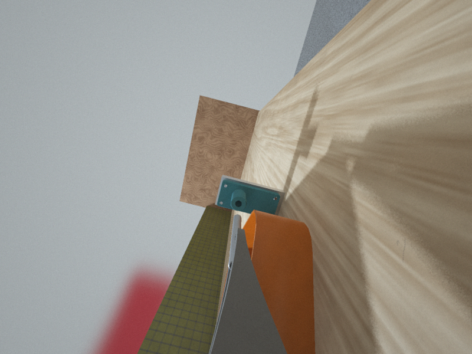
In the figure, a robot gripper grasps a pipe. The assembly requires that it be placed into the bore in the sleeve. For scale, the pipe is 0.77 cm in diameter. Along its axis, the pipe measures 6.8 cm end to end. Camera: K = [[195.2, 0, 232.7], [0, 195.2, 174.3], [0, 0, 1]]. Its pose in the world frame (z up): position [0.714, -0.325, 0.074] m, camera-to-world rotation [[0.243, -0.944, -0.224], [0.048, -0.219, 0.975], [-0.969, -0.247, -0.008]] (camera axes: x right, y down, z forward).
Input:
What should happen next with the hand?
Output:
It's lined up and straight, so push it straight in.
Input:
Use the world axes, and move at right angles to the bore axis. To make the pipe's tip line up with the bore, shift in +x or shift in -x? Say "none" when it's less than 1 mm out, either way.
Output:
none
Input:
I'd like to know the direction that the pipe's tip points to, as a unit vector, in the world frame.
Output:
[0.00, 1.00, 0.00]
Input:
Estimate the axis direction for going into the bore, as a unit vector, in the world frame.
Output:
[0.00, 1.00, 0.00]
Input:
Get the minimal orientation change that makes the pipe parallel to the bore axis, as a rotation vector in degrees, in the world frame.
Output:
[0, 0, 0]
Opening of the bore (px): [238, 203]
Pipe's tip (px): [237, 217]
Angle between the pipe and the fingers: 1°
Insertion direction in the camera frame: [0.05, -0.22, 0.97]
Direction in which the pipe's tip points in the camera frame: [0.05, -0.22, 0.97]
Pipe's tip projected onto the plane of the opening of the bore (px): [238, 203]
